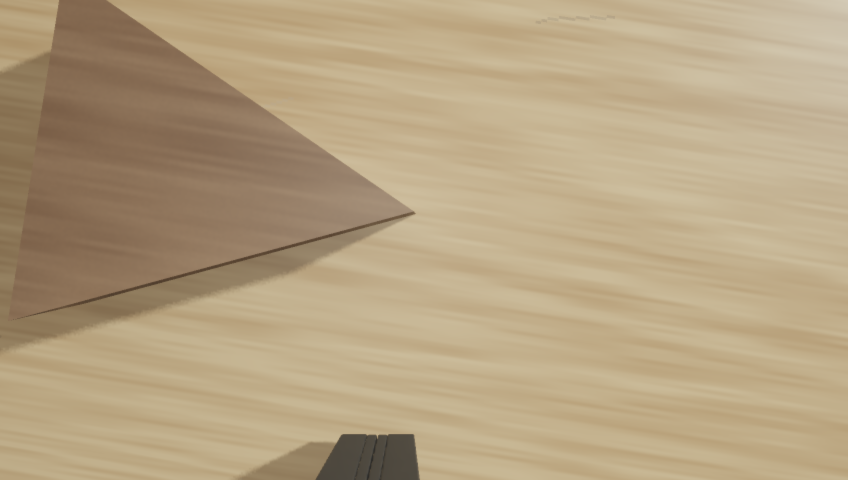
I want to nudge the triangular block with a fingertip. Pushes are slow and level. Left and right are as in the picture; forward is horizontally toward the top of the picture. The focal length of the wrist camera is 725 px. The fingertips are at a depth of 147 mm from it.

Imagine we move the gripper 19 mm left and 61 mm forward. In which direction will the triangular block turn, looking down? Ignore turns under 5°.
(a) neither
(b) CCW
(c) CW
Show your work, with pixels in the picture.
The push goes from (377, 466) to (280, 165).
In the picture, it goes mostly up.
The center of mass is at (188, 174). Projected to the push's height, it's at (198, 176).
The push's line passes right of the center of mass.
Pushing up, right of the center of mass, turns it counterclockwise.
Answer: b

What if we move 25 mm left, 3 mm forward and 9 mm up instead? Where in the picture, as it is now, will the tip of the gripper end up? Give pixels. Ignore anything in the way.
(242, 464)
